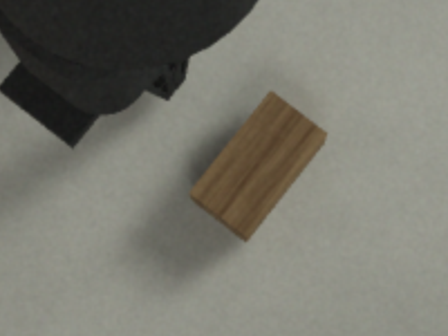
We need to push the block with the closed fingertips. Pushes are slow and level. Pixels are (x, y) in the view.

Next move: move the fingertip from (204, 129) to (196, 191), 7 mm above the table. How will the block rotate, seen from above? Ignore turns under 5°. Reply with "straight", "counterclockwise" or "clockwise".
counterclockwise
